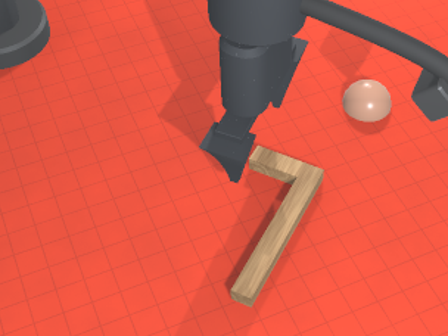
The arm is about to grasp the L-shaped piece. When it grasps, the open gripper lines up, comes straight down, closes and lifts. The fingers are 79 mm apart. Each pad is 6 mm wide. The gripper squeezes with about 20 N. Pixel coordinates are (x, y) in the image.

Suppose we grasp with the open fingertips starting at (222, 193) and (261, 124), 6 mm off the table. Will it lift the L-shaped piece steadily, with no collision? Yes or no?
No
